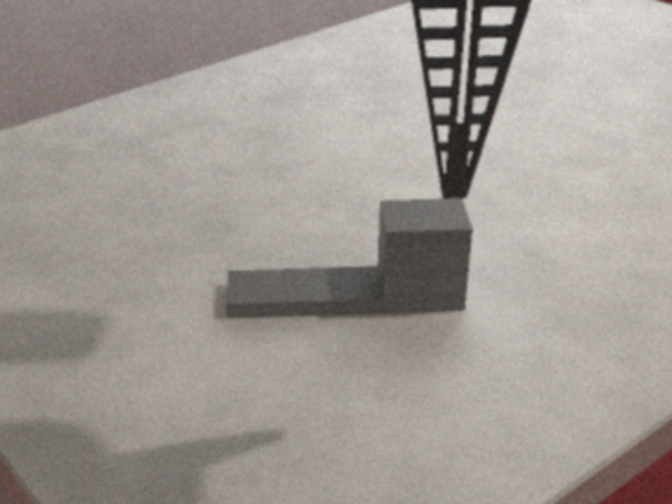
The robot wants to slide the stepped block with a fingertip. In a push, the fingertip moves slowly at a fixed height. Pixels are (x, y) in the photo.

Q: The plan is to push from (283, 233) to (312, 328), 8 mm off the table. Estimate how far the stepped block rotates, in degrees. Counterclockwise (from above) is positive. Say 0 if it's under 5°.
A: 44

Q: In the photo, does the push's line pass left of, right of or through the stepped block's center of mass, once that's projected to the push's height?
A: Left of it

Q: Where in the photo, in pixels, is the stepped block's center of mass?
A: (390, 265)

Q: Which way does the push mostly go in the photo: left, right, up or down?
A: down
